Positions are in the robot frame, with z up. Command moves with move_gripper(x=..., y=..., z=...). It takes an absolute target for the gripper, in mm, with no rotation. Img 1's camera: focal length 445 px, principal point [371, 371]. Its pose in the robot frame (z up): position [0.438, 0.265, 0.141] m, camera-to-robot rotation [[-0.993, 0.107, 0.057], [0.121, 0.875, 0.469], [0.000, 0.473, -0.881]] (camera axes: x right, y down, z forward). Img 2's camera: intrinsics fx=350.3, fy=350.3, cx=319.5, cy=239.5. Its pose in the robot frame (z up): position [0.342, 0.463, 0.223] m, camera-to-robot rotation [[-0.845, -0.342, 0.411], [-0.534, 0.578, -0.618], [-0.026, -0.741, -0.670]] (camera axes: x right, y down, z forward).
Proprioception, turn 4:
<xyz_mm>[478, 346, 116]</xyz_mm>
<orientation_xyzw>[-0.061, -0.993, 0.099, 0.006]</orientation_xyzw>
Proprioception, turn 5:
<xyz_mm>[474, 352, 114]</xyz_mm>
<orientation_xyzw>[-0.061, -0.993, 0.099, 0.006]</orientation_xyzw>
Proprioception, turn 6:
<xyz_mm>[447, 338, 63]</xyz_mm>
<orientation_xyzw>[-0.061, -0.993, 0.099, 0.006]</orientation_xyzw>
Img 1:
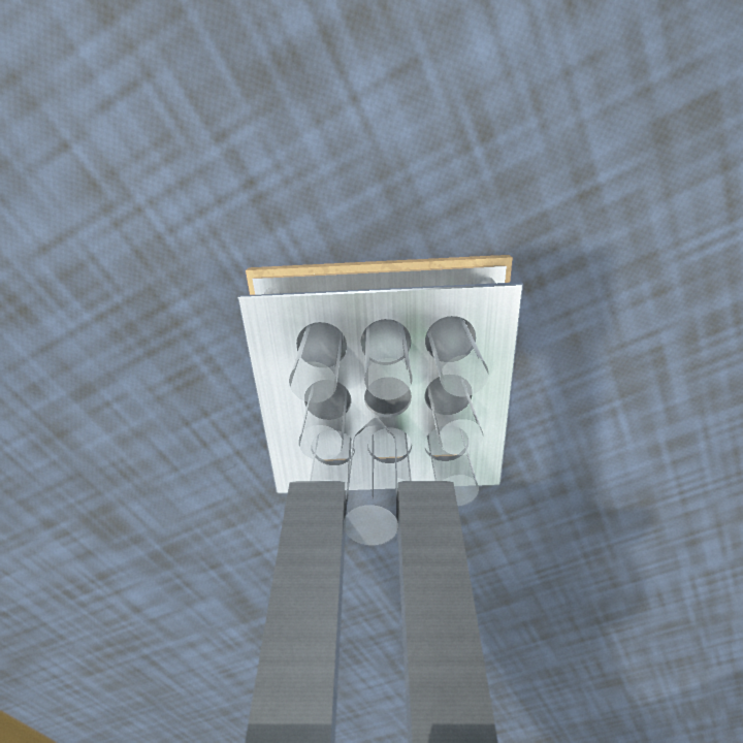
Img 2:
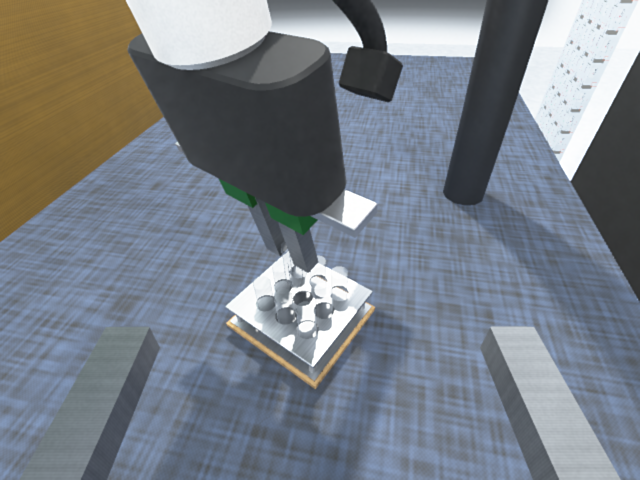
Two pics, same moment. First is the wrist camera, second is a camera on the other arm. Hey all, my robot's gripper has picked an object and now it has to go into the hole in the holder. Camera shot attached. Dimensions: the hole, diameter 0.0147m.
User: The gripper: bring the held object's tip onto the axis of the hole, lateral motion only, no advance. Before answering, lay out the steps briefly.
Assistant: Now at [447, 338, 63]
Move by [-4, -2, 0]
x: 447 - 4 = 443
y: 338 - 2 = 336
z: 63 + 0 = 63
=> move_gripper(x=443, y=336, z=63)

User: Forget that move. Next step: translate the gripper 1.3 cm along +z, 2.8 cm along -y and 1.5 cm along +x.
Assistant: move_gripper(x=462, y=310, z=76)

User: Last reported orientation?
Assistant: [-0.061, -0.993, 0.099, 0.006]
